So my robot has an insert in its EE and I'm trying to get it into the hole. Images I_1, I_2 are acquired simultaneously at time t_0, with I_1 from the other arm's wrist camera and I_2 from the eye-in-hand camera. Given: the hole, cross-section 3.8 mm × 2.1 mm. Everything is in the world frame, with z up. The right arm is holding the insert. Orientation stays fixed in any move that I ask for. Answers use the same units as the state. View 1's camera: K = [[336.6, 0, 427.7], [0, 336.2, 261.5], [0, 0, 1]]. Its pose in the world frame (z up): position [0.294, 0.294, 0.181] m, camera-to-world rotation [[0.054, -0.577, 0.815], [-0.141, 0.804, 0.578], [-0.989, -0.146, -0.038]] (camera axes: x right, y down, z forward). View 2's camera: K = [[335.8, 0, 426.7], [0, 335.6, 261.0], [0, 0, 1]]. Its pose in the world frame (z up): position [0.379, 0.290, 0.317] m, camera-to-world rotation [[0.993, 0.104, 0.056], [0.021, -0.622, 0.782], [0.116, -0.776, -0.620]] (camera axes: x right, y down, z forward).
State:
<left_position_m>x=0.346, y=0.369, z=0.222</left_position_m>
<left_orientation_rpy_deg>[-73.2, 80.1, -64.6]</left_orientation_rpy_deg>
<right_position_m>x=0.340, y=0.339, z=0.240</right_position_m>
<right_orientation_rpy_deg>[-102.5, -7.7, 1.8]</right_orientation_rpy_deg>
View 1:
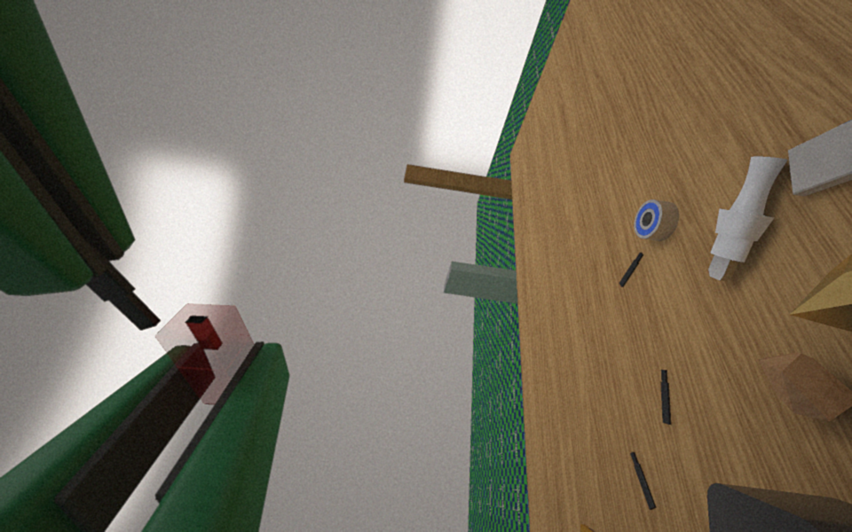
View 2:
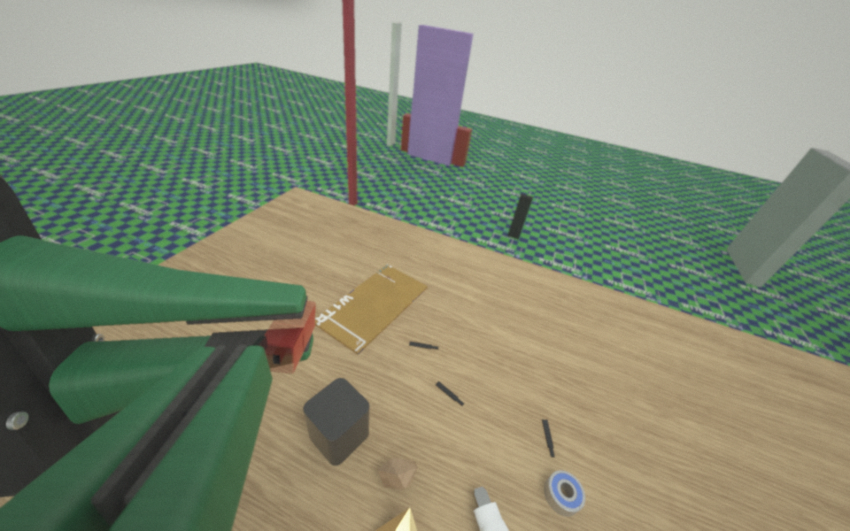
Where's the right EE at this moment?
x=0.340, y=0.339, z=0.240
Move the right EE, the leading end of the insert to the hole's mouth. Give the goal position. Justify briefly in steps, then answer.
Now at x=0.340, y=0.339, z=0.240
Move by x=0.003, y=-0.001, z=-0.008
x: 0.340 + 0.003 = 0.343
y: 0.339 - 0.001 = 0.338
z: 0.240 - 0.008 = 0.232
So: x=0.343, y=0.338, z=0.232
